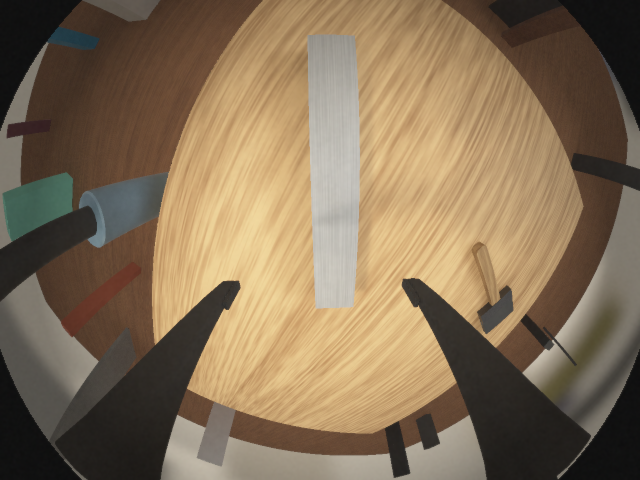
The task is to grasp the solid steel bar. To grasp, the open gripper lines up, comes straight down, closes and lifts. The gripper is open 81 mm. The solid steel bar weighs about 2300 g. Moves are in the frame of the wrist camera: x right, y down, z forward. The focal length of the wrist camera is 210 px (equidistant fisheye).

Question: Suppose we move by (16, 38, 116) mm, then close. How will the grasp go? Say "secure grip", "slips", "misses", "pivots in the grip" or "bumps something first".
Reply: pivots in the grip
